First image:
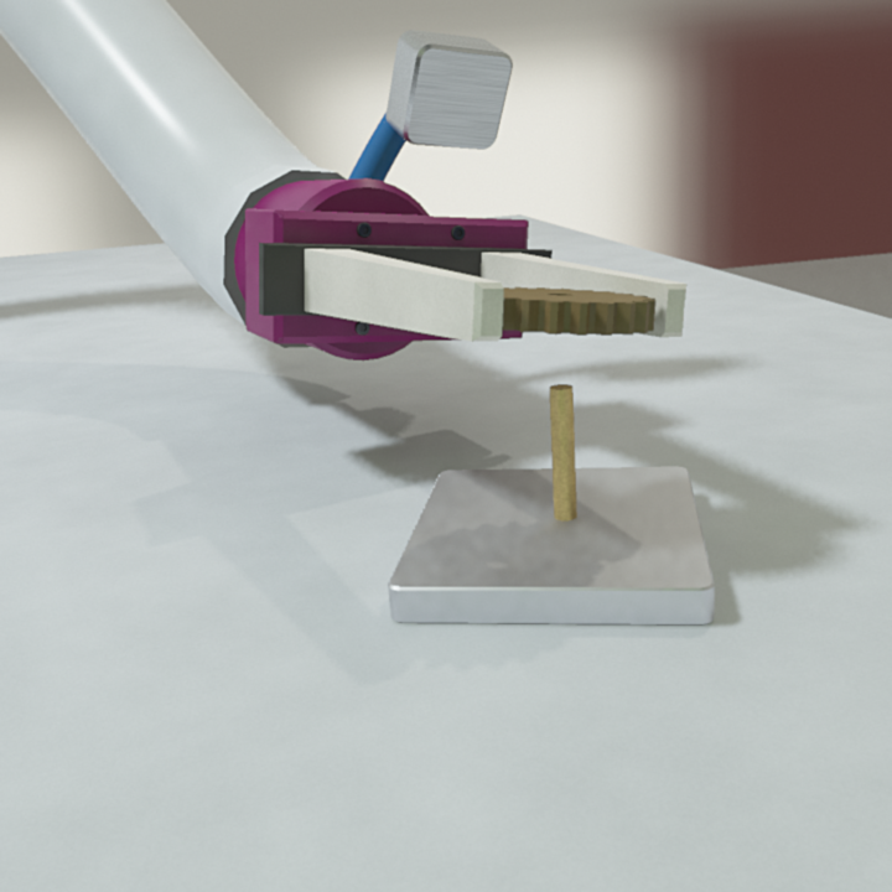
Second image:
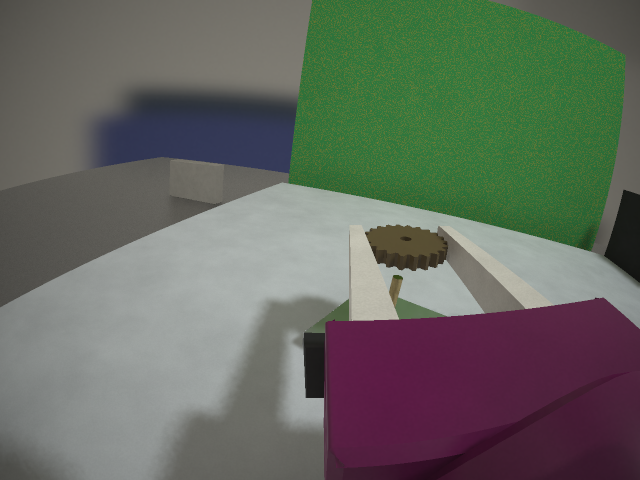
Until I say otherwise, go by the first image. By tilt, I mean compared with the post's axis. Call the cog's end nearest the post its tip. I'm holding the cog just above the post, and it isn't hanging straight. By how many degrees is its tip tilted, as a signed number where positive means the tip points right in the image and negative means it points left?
-5°

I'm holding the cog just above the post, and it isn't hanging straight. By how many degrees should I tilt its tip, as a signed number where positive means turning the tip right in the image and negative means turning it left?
5°

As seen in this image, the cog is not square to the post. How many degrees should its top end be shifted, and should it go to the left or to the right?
5 degrees, to the left

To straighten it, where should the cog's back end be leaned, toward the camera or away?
It should be leaned toward the camera.

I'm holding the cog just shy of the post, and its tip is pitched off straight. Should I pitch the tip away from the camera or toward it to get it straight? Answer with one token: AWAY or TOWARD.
AWAY

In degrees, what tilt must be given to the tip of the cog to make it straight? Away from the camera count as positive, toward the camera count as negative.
+5°
